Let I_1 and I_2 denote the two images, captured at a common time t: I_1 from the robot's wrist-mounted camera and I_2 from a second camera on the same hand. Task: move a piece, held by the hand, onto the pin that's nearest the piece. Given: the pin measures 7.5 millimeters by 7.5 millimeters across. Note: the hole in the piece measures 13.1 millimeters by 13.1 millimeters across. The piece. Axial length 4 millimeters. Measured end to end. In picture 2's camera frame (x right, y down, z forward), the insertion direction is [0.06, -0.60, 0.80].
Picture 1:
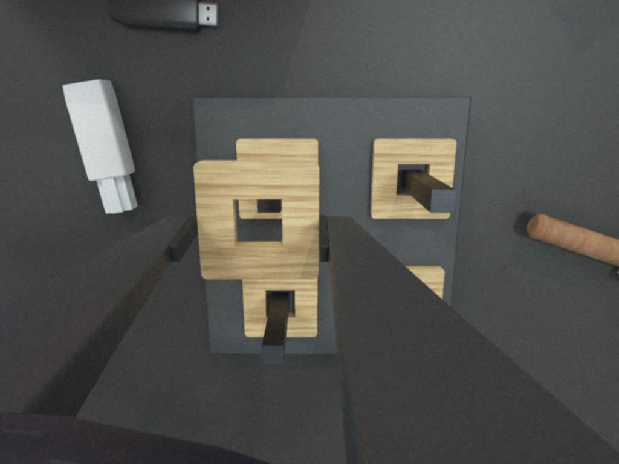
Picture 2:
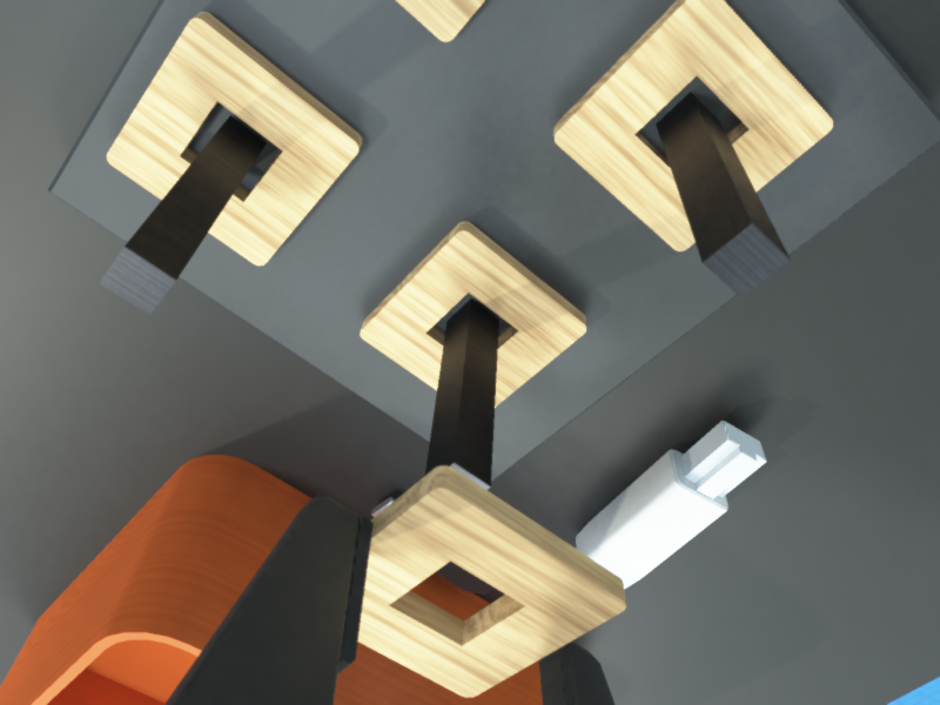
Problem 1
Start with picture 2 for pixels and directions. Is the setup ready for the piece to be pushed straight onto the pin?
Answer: Yes. It's lined up and straight, so push it straight on.
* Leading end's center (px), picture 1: (259, 219)
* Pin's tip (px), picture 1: (268, 201)
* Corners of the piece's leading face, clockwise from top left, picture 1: (196, 160), (318, 160), (318, 274), (204, 274)
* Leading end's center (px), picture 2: (458, 580)
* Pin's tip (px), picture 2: (456, 487)
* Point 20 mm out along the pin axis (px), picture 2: (446, 594)
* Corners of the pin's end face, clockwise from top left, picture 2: (423, 487), (454, 462), (490, 486), (459, 510)
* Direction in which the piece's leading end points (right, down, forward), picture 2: [0.06, -0.60, 0.80]
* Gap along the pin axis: 18.0 mm
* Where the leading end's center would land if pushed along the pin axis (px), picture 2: (466, 486)
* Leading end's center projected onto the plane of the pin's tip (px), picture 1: (265, 205)
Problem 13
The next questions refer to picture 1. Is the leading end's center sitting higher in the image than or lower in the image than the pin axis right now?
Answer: Lower
